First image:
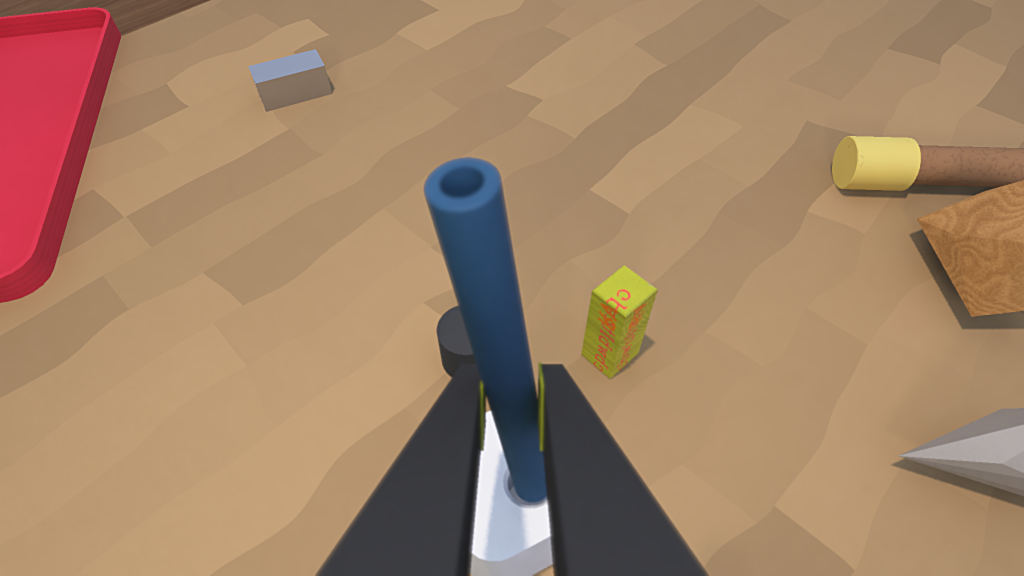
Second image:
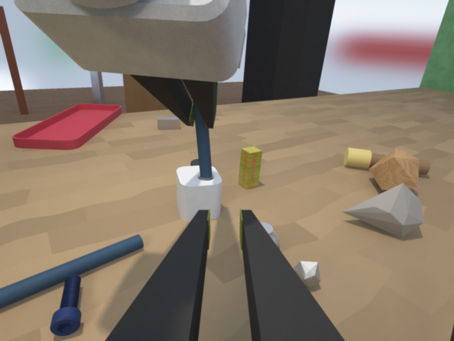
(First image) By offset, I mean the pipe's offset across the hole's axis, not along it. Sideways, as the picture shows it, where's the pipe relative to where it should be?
Too far right
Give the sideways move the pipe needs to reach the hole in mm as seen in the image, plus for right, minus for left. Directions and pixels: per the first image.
-1 mm
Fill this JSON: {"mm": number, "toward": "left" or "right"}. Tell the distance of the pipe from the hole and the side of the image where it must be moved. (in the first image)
{"mm": 1, "toward": "left"}
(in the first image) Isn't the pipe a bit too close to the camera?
Yes
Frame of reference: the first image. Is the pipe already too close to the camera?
Yes
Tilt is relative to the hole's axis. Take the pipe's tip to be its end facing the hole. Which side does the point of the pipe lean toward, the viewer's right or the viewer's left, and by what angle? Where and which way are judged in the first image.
The viewer's right, 6°
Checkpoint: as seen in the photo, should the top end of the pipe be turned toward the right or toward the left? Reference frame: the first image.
right
